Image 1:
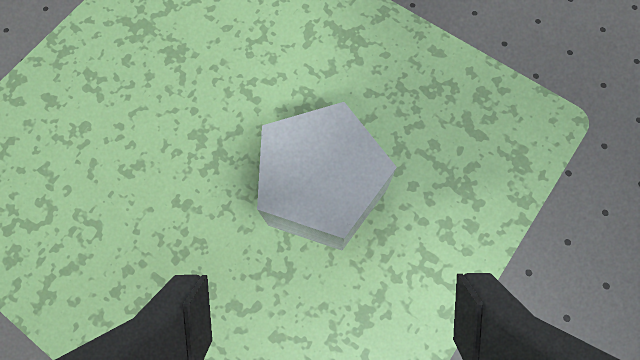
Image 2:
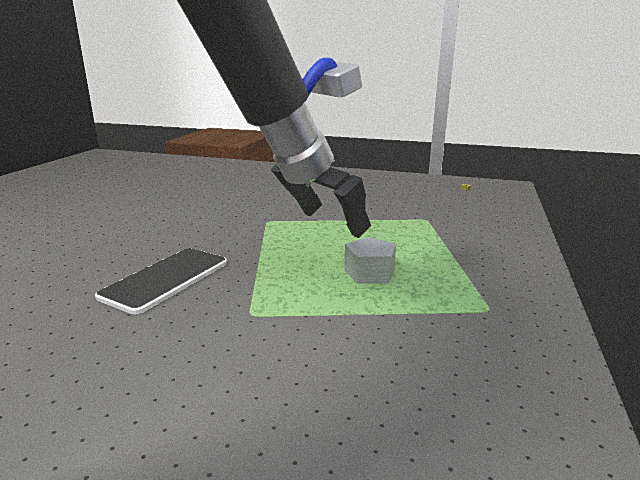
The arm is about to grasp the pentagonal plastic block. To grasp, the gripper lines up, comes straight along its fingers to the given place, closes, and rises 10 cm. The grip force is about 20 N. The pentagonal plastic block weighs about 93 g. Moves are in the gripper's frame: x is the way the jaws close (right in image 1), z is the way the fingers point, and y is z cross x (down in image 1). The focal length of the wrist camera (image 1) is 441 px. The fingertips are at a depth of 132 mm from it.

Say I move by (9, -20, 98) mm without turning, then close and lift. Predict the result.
A finger hits the pentagonal plastic block on the way in.
